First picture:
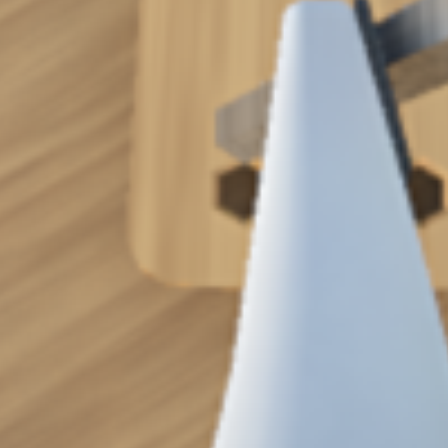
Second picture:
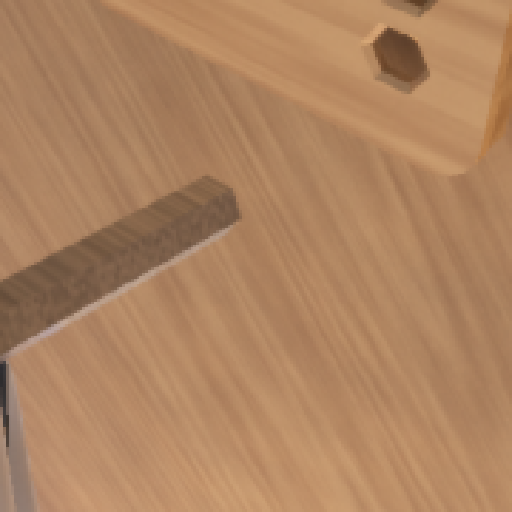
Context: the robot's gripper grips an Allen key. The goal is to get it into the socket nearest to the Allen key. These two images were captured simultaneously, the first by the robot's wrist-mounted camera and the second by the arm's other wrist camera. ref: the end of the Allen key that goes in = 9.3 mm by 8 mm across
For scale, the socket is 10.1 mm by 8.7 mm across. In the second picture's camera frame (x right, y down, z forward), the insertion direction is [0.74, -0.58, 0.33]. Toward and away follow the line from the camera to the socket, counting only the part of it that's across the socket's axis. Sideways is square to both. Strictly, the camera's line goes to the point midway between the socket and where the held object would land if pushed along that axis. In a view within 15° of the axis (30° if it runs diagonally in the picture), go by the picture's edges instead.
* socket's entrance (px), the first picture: (246,189)
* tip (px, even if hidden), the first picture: (242,129)
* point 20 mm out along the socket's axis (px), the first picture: (254,168)
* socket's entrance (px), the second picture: (394,59)
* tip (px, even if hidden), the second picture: (218,204)
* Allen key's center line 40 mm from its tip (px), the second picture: (13,315)
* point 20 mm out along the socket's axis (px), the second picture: (309,130)
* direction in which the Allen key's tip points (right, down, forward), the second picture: [0.74, -0.37, 0.56]
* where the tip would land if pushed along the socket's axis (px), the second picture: (381,68)
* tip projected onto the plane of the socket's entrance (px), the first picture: (229,176)
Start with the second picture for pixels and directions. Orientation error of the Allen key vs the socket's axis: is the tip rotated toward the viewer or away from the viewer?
away
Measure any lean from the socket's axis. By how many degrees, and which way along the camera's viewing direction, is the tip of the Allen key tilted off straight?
16° away from the camera
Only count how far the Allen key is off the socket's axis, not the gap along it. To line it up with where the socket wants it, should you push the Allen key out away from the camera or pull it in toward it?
Pull in
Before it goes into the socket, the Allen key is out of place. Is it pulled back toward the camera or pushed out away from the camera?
Pushed out
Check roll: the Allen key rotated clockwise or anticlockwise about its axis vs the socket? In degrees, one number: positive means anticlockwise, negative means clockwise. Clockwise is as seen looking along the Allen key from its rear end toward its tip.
2
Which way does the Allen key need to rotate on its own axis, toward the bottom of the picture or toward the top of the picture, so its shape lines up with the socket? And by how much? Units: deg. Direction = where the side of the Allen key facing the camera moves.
down, 2°
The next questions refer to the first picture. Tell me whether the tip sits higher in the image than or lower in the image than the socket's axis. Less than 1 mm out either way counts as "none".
higher
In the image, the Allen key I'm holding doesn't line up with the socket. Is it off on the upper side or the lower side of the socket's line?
upper
